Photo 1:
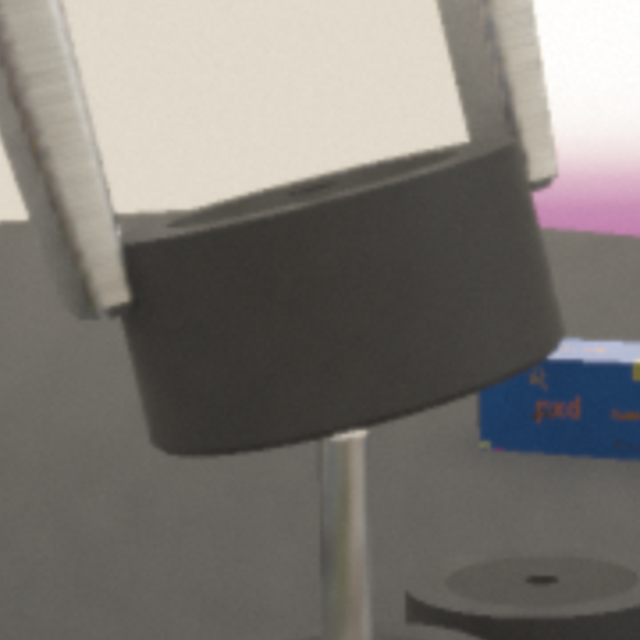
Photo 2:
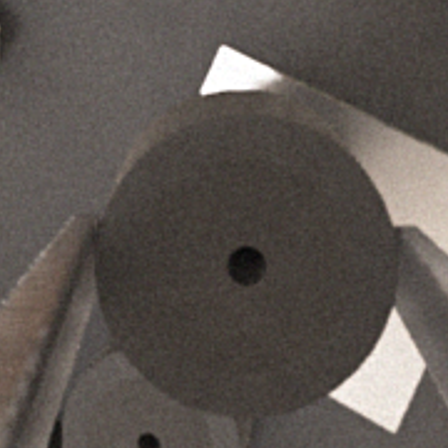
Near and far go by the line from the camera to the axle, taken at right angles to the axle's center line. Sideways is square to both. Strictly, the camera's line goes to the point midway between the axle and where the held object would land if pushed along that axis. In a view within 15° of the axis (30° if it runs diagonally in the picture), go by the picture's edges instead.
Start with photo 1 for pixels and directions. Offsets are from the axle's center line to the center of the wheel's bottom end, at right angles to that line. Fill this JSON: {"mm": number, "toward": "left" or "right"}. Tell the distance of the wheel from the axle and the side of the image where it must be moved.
{"mm": 2.0, "toward": "left"}
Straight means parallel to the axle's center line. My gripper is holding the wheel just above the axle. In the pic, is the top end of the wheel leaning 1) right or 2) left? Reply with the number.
2
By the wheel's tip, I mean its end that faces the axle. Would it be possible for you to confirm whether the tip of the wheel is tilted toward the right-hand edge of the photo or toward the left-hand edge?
It is tilted toward the right-hand edge.
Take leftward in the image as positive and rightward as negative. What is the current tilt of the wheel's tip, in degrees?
-13°
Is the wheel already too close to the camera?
Yes
